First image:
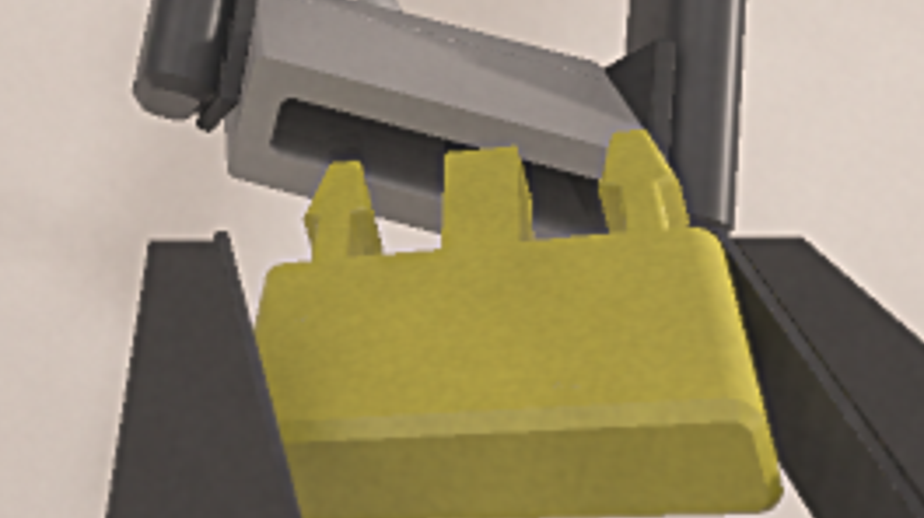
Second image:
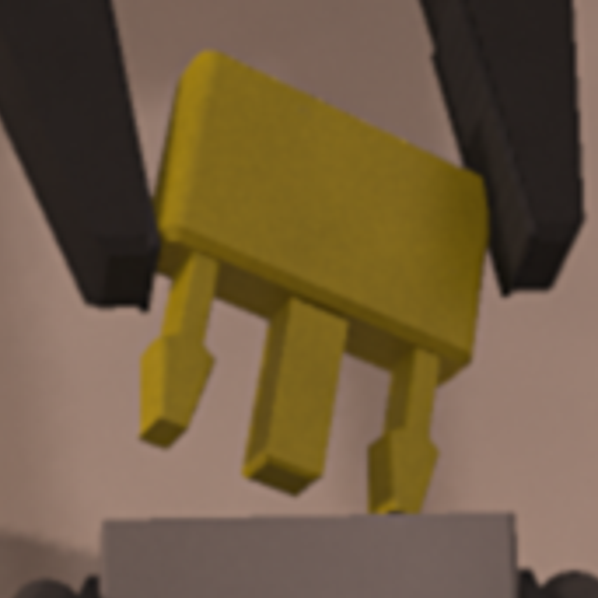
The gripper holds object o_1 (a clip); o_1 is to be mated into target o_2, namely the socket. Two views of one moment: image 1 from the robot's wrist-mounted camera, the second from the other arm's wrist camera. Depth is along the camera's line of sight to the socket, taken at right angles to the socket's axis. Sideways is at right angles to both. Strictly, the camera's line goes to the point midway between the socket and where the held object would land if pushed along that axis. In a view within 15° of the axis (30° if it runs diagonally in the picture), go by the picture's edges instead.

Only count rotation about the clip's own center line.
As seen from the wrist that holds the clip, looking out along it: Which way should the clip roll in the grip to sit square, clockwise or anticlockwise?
clockwise
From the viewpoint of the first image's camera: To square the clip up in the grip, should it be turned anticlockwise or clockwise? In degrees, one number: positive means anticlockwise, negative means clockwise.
-16
